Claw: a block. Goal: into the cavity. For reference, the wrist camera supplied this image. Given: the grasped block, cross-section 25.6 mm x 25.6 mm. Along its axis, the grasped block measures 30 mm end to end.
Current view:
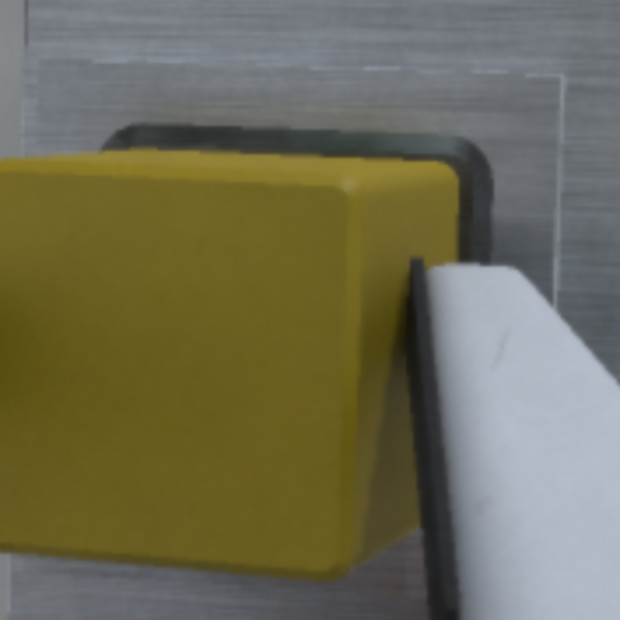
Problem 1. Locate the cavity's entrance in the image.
(287, 328)
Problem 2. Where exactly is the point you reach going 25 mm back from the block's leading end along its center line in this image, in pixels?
(180, 361)
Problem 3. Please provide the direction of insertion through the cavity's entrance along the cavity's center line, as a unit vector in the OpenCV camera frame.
[0.17, -0.02, 0.99]
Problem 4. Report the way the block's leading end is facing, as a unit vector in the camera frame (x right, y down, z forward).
[0.32, -0.01, 0.95]
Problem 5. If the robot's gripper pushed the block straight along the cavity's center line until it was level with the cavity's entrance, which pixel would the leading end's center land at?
(286, 328)
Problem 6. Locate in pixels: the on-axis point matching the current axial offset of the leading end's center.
(284, 330)
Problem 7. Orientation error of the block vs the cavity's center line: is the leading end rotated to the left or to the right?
right
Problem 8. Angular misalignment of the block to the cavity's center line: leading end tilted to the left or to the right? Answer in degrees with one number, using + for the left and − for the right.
-9
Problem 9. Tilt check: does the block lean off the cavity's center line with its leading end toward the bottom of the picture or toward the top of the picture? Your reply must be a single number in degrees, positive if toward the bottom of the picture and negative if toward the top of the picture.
0
